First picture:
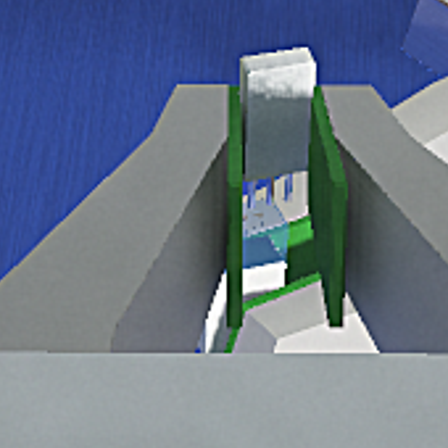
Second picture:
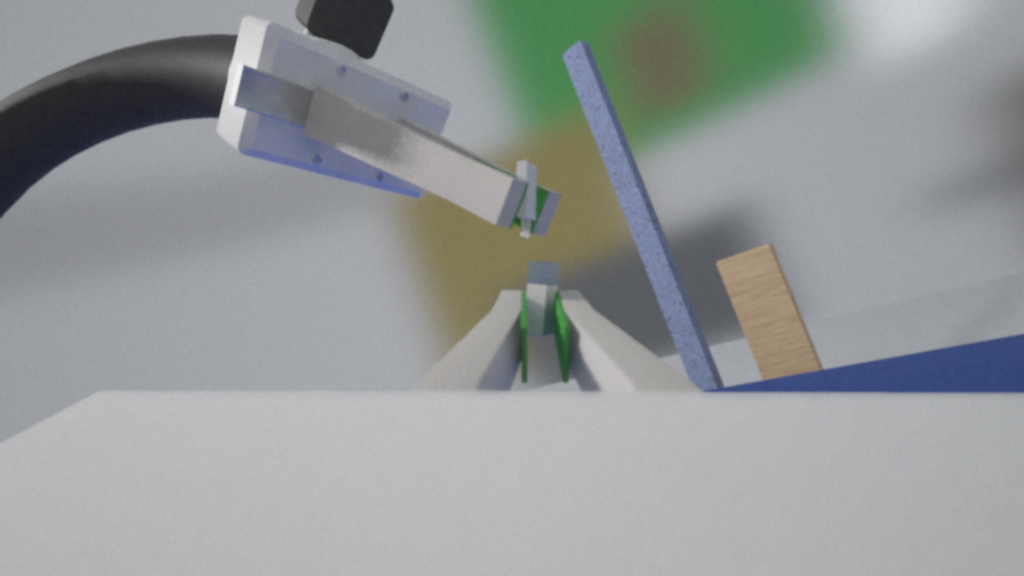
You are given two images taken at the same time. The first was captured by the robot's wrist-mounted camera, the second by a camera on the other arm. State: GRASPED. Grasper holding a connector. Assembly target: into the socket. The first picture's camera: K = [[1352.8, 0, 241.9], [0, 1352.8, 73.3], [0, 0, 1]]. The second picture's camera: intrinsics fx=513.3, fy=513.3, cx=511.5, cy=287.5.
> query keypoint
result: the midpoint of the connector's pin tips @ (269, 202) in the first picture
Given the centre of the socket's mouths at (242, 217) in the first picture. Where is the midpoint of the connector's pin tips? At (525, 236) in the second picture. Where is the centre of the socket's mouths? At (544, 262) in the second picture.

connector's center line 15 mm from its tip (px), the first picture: (274, 118)
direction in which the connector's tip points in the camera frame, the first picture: [-0.03, 0.77, 0.63]
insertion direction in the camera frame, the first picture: [-0.05, 0.83, 0.56]
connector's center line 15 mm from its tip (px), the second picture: (526, 192)
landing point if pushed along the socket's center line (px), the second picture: (523, 260)
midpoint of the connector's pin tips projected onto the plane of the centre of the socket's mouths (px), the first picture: (266, 248)
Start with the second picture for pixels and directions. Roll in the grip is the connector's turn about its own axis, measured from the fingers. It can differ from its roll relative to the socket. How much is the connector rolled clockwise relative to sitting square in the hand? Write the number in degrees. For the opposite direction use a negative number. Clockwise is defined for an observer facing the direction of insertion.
-16
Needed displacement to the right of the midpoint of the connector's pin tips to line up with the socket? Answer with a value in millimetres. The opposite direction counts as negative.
7
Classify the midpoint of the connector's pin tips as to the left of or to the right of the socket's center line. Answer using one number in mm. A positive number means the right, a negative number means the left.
-7
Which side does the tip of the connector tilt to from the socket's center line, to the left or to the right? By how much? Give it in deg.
3° right
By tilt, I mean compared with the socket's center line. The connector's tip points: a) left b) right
b
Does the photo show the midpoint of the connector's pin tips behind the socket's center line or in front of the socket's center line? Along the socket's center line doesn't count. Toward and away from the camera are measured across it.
behind
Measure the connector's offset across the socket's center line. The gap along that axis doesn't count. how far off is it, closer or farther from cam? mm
farther, 2 mm
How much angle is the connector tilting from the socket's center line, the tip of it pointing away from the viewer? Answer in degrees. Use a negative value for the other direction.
-4
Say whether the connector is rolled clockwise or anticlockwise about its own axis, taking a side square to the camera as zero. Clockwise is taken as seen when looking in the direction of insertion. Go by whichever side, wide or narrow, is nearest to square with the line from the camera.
clockwise
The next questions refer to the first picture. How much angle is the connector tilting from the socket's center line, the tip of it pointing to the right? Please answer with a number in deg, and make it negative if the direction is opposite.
1
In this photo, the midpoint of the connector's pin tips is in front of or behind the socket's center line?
in front
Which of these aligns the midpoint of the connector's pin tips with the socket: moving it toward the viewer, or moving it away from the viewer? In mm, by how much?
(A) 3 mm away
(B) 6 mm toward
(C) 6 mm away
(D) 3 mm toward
C
